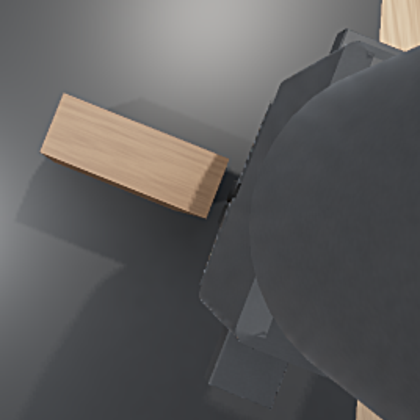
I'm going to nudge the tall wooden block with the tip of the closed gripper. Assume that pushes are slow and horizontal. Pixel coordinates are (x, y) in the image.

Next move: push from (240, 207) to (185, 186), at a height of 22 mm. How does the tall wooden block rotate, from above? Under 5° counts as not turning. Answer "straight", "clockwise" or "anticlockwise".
straight
